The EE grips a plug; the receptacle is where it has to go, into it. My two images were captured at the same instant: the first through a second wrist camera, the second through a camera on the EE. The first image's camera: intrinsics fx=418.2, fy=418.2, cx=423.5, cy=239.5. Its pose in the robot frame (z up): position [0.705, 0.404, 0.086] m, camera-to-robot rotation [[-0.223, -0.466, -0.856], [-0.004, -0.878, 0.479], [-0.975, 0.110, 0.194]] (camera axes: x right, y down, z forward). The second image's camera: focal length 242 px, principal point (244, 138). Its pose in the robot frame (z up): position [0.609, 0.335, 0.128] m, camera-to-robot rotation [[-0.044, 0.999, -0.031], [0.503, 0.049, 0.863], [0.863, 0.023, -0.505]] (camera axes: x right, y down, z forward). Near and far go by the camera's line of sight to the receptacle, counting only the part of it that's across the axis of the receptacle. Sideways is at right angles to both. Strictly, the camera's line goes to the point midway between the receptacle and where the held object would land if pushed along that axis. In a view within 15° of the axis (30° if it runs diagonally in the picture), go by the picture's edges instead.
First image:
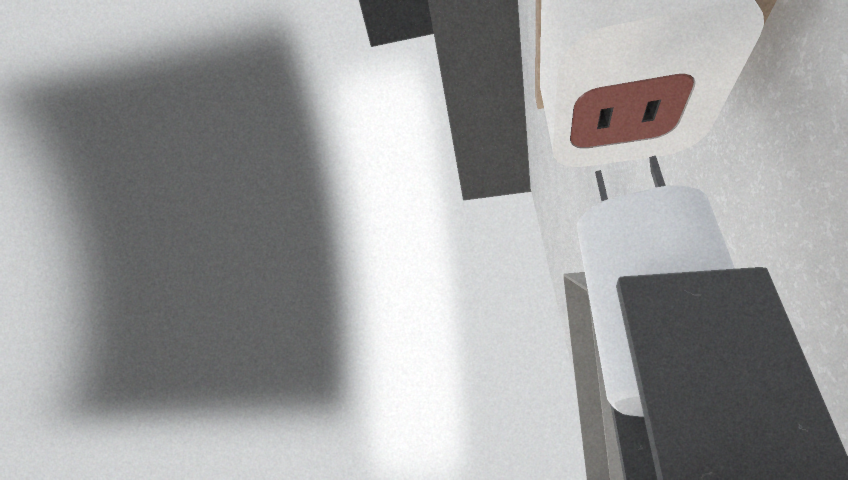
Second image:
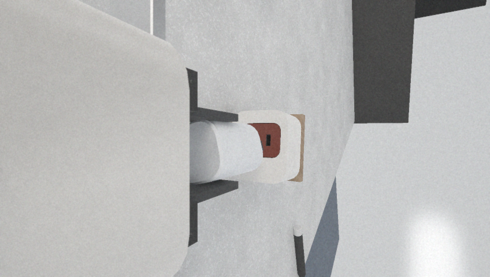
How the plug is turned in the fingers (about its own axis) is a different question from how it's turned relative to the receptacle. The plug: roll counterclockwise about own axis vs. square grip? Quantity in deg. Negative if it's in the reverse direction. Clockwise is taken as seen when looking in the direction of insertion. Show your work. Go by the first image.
Across its tip, its midline runs from (596, 177) to (656, 162)
Square in the fingers, that would run from (596, 173) to (655, 166)
So it's rolled about 14° counterclockwise
Answer: +14

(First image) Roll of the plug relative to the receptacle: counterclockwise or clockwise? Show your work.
Across its tip, its midline runs from (596, 177) to (656, 162)
Matched to the receptacle, that would run from (596, 173) to (655, 166)
So it's rolled about 15° counterclockwise
Answer: Counterclockwise

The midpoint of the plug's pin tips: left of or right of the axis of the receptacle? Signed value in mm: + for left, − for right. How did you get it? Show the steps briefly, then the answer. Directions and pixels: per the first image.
Tip at (625, 170), receptacle at (627, 115)
Gap along the axis ≈ 23.7 mm
Pushed straight in, it lands at (606, 103)
Its miss has a component of 17.5 px left
Scale that way ≈ 3.92 px/mm
Offset = 17.5 / 3.92 = 4.5 mm
Answer: +4.5

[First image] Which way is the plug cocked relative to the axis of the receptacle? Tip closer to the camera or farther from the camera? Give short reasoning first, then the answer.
Tip at (625, 170)
20 mm back along its center line: (643, 236)
If it were straight, that would be at (645, 237)
The difference has a component of 2.1 px closer to the camera
At about 1.85 px/mm, that's 2.1 / 1.85 = 1.1 mm
Its tail end leans asin(1.1 / 20) = 3° that way, so its tip points farther from the camera
Answer: Farther

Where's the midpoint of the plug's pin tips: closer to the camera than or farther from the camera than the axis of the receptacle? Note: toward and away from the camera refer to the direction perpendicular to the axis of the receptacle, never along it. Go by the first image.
Closer

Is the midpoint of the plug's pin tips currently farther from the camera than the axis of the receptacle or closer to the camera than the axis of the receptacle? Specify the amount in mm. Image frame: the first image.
Closer, 8.0 mm

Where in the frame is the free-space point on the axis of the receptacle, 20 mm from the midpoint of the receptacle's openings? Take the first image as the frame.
(645, 169)

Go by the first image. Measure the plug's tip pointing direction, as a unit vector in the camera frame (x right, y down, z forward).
[0.04, -0.86, 0.51]

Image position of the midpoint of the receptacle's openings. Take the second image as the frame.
(260, 140)

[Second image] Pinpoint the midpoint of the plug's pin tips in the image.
(253, 148)

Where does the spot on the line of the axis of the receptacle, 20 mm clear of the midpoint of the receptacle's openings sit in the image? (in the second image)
(247, 138)

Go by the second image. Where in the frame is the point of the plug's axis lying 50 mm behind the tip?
(204, 151)

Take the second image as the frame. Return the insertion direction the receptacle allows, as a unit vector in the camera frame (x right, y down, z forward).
[0.50, 0.05, 0.86]

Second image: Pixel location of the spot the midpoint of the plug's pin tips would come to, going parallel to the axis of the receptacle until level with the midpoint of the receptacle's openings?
(268, 148)

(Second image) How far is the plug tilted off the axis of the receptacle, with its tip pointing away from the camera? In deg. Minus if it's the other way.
+2

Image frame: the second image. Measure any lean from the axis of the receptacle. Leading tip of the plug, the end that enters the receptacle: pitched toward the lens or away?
Away

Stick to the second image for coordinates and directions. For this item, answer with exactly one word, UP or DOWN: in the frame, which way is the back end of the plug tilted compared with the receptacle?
DOWN

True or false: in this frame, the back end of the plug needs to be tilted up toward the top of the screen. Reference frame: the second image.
True
